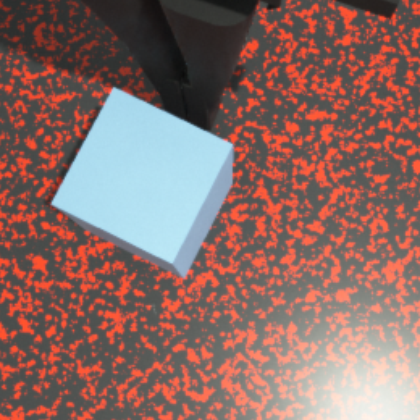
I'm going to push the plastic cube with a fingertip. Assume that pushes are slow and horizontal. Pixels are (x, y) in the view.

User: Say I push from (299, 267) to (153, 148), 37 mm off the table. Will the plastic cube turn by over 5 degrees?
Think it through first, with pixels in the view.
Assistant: In the view, it goes mostly left.
The center of mass is at (152, 192). Projected to the push's height, it's at (144, 178).
The push's line passes above the center of mass.
Pushing left, above the center of mass, turns it counterclockwise.
Answer: Yes
